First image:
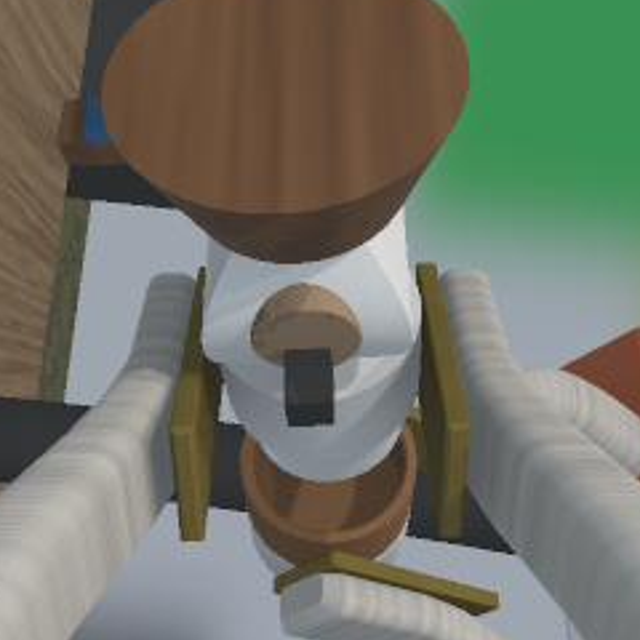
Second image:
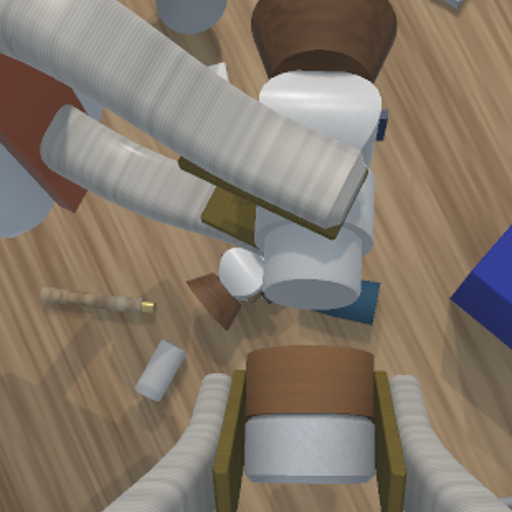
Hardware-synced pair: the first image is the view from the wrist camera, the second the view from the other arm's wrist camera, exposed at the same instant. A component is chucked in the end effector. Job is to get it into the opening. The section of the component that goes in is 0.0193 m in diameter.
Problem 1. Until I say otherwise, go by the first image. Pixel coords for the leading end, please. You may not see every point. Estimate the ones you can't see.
(328,416)
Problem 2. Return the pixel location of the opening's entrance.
(328,457)
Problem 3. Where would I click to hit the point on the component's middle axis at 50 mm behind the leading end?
(293,148)
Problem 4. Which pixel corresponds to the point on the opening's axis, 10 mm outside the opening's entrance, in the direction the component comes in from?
(328,425)
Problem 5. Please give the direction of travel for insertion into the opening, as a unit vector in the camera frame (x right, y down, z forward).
[0.01, 0.56, 0.83]
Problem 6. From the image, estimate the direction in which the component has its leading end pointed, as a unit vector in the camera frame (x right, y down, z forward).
[0.07, 0.59, 0.81]
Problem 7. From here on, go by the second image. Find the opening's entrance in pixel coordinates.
(310,357)
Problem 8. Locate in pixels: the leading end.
(311,295)
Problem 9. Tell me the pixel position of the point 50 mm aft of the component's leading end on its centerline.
(321,69)
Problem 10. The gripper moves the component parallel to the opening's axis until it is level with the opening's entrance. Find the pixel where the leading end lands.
(310,357)
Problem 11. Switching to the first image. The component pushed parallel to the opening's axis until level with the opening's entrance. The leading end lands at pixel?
(328,457)
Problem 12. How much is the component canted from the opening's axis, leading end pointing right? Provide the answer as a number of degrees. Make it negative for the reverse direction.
+4
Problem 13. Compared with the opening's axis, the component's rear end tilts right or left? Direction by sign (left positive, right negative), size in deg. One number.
+4
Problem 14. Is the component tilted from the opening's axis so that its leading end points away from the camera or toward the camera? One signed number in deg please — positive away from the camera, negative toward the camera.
-2
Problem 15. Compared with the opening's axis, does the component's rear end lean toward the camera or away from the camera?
away
